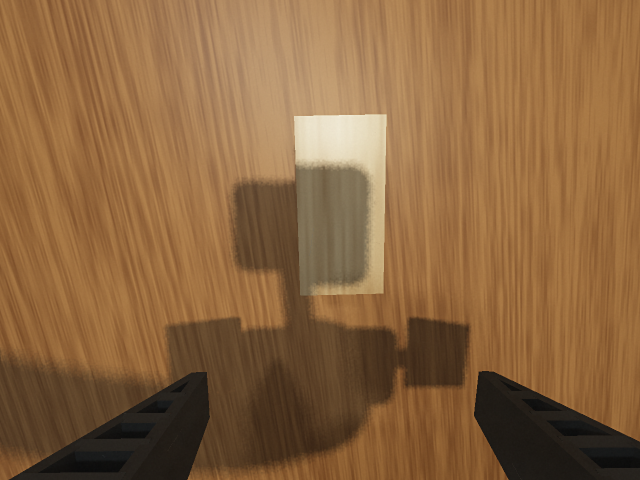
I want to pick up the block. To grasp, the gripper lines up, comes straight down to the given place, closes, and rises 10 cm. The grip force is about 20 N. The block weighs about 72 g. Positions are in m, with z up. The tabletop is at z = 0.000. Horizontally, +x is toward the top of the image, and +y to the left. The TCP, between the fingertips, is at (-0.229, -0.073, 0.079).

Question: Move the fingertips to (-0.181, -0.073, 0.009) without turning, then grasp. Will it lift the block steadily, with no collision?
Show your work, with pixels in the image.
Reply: Open fingertips: (244, 222) and (420, 223)
Their height above the table: 0.009 m
Way in: clear.
The fingers overlap it by 0.042 m from their tips.
Width at the pads: 0.033 m
Once gripped, the pads press on it head-on.
Weight: about 72 g
Center of mass: (336, 203), 0.011 m horizontally from the middle of where it's gripped
The pads can hold that.
Answer: Yes
